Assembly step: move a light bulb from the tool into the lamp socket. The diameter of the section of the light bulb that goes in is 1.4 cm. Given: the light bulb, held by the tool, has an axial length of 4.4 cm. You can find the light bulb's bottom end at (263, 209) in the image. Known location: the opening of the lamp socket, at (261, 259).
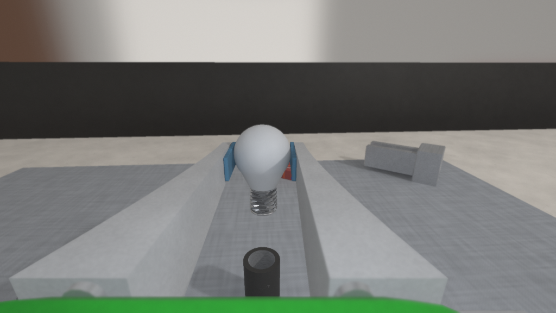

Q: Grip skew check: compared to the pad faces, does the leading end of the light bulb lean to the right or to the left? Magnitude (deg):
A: 0°
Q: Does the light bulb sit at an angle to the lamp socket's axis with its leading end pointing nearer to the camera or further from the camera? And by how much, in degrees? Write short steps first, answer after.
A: If it were straight, the light bulb would be seen about 59° from end-on
It's seen about 59° from end-on
Its top leans 59 - 59 = 0°
So: 0°
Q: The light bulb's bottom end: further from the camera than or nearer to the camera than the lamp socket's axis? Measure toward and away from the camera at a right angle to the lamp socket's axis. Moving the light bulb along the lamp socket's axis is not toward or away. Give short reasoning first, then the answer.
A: Leading end at (263, 209), lamp socket at (261, 259)
Gap along the axis ≈ 28.7 mm
Pushed straight in, it lands at (264, 255)
Its miss has a component of 4.0 px further from the camera
Scale that way ≈ 1.28 px/mm
Offset = 4.0 / 1.28 = 3.1 mm
So: further
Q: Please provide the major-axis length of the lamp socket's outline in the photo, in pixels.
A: 27
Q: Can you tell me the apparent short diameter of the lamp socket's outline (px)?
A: 19
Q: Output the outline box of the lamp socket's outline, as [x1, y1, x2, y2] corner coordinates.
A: [248, 250, 275, 269]
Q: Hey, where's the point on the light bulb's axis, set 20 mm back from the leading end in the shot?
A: (262, 173)
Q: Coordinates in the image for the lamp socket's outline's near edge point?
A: (261, 269)
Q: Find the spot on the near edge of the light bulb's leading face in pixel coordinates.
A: (263, 216)
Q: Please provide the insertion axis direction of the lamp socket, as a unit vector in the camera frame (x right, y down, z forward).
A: [0.00, 0.94, 0.33]
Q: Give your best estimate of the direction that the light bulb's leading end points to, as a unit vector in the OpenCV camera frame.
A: [0.00, 0.94, 0.33]
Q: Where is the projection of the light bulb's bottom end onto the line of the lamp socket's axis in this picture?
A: (260, 212)
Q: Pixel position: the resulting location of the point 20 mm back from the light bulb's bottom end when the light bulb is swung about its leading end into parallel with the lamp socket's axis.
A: (262, 173)
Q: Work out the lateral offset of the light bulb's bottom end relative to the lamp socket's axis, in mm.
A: 3.5
